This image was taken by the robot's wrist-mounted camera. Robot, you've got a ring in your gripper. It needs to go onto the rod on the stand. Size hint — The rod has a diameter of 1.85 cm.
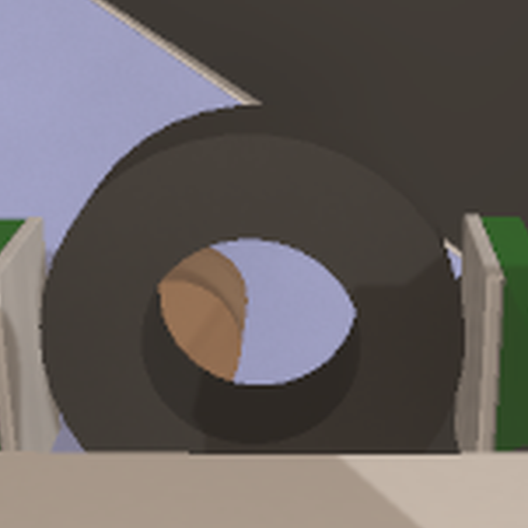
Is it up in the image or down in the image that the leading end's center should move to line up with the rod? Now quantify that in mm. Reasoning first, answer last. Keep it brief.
Leading end at x=258, y=294, rod at x=173, y=347
Gap along the axis ≈ 40.6 mm
Pushed straight on, it lands at x=263, y=239
Its miss has a component of 108.1 px up in the image
Scale that way ≈ 7.33 px/mm
Offset = 108.1 / 7.33 = 14.7 mm
Answer: 14.7 mm down
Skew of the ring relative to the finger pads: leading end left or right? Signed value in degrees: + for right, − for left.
0
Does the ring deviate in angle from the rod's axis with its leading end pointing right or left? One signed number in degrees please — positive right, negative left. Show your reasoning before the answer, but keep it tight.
Leading end at x=258, y=294
10 mm back along its center line: x=252, y=331
If it were straight, that would be at x=256, y=313
The difference has a component of 3.9 px left
At about 10.77 px/mm, that's 3.9 / 10.77 = 0.4 mm
Its back end leans asin(0.4 / 10) = 2° that way, so its leading end points right
Answer: 2
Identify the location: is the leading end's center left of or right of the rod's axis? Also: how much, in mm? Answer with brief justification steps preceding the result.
Leading end at x=258, y=294, rod at x=173, y=347
Gap along the axis ≈ 40.6 mm
Pushed straight on, it lands at x=263, y=239
Its miss has a component of 92.0 px right
Scale that way ≈ 7.43 px/mm
Offset = 92.0 / 7.43 = 12.4 mm
Answer: 12.4 mm right
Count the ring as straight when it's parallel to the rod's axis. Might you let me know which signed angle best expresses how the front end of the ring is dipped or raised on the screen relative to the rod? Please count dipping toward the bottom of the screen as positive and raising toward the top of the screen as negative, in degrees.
-9°
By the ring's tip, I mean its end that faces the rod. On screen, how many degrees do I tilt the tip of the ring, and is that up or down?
9°, down
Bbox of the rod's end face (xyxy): [106, 280, 240, 413]
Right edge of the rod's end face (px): x=240, y=347
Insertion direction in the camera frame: [-0.04, -0.21, 0.98]
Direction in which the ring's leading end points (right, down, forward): [0.00, -0.37, 0.93]
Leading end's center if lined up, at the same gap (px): x=140, y=435
